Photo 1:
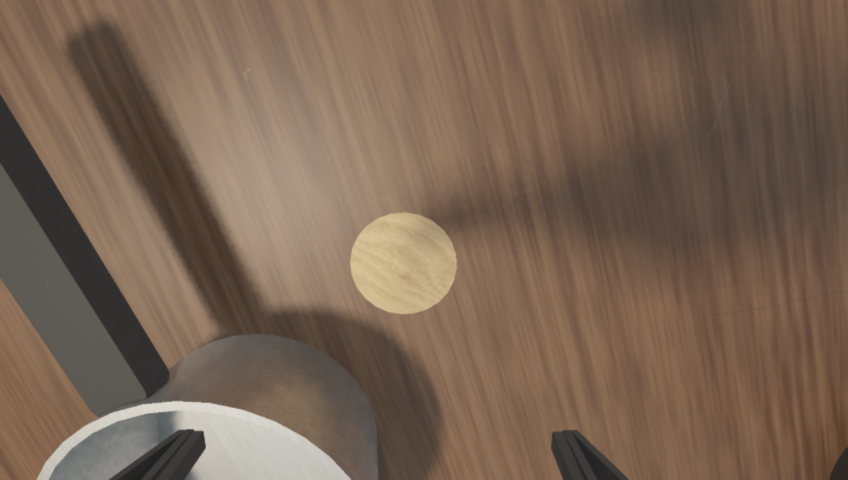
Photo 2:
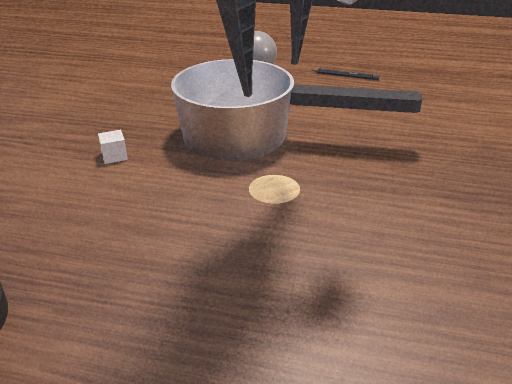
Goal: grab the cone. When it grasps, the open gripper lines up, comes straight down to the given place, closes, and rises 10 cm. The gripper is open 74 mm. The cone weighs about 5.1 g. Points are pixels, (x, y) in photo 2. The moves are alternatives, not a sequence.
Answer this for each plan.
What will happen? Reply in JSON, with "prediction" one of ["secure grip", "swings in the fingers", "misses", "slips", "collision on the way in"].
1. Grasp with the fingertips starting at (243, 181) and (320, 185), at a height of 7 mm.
{"prediction": "slips"}
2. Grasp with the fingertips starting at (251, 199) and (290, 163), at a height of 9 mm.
{"prediction": "slips"}
